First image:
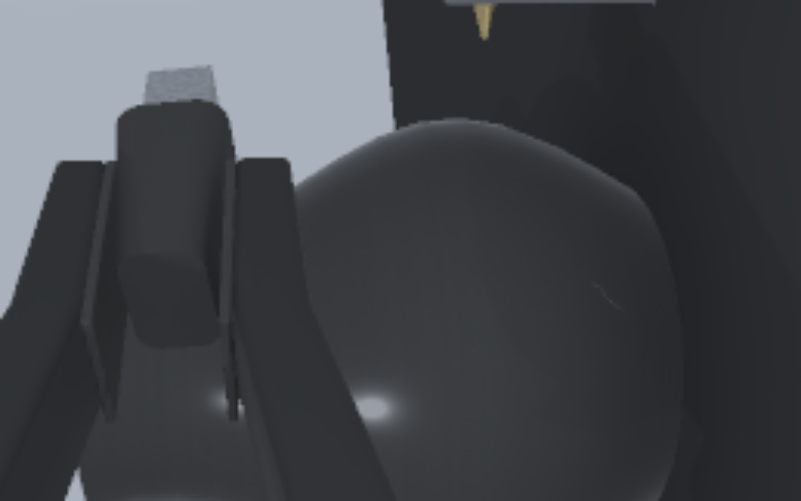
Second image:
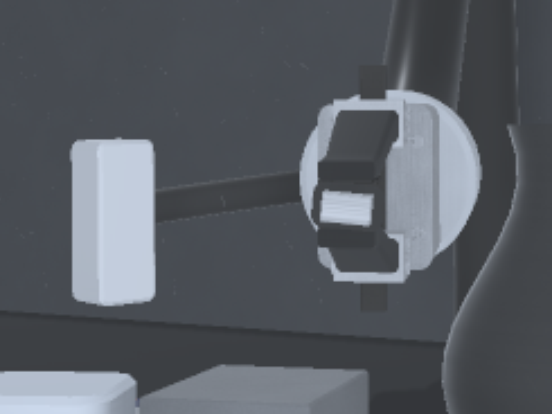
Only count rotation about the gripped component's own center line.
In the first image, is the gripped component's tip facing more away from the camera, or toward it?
away
